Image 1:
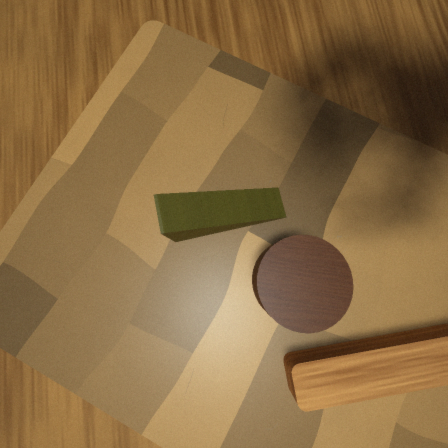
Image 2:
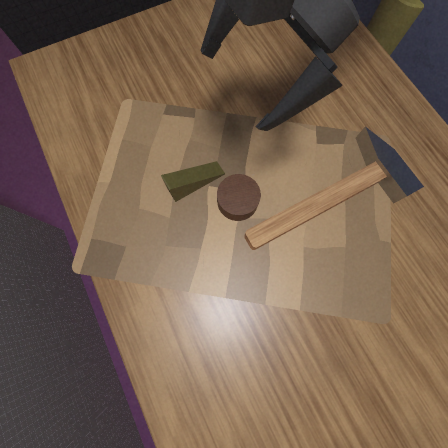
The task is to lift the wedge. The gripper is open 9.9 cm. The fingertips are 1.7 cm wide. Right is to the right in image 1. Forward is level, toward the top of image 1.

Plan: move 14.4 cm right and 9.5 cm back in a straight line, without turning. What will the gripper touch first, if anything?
Nothing
